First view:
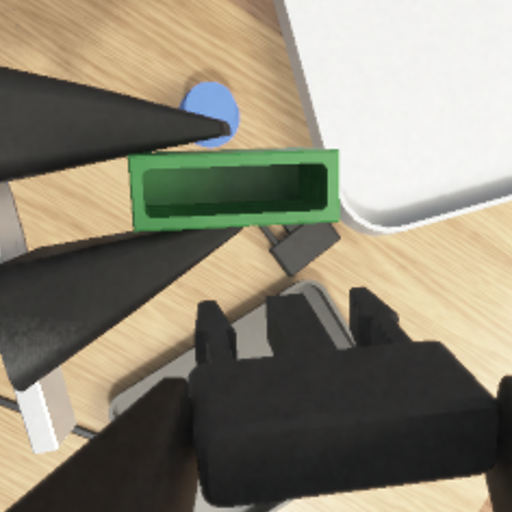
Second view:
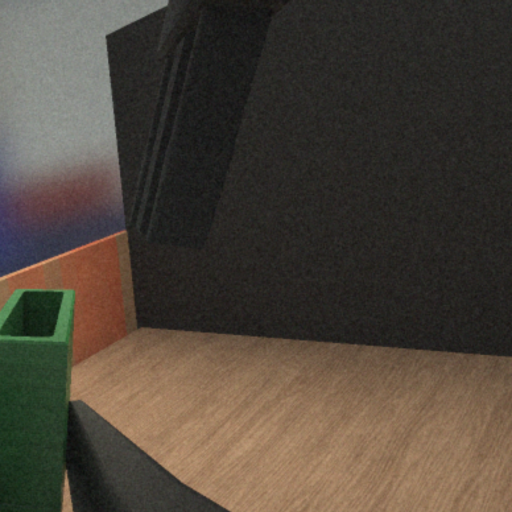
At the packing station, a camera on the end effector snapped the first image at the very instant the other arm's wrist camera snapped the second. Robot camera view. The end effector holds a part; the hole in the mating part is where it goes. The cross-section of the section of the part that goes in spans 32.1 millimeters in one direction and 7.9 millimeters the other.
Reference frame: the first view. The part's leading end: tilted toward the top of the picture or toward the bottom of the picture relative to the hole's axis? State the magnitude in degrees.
7.8° up
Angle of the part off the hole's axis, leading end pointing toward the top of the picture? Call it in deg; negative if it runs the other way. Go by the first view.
7.8
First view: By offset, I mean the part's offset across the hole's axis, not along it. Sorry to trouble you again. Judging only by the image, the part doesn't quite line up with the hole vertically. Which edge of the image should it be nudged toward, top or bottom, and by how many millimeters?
Top, 20 mm
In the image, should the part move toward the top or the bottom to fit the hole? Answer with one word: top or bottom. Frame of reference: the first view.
top
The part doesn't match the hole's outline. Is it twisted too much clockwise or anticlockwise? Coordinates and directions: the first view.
anticlockwise
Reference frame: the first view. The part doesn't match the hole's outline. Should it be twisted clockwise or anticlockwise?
clockwise
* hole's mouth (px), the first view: (237, 190)
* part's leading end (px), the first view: (284, 315)
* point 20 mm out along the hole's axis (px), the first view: (253, 198)
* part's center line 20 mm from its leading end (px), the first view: (308, 362)
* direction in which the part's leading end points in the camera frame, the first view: [-0.17, -0.39, 0.90]
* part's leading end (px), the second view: (160, 235)
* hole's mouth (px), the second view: (35, 309)
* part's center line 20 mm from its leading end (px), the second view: (194, 98)
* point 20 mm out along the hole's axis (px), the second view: (37, 186)
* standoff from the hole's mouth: 12 mm
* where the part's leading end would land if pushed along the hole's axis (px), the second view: (152, 305)
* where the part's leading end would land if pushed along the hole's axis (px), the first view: (273, 301)
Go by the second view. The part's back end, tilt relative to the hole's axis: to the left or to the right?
right
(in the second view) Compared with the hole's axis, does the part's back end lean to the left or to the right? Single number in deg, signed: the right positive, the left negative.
7.8
